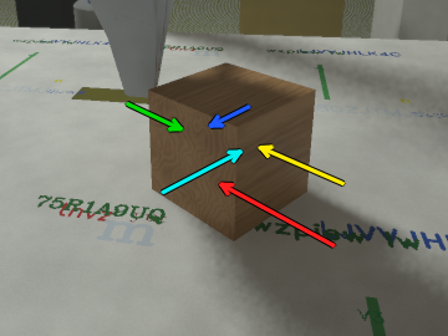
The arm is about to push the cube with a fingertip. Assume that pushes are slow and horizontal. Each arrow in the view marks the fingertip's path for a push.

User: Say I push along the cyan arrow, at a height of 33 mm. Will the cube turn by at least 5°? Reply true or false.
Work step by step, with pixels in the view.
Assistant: The push goes from [163, 192] to [239, 151].
In the view, it goes mostly right.
The center of mass is at [229, 142]. Projected to the push's height, it's at [229, 135].
The push's line passes below the center of mass.
Pushing right, below the center of mass, turns it counterclockwise.
Answer: true
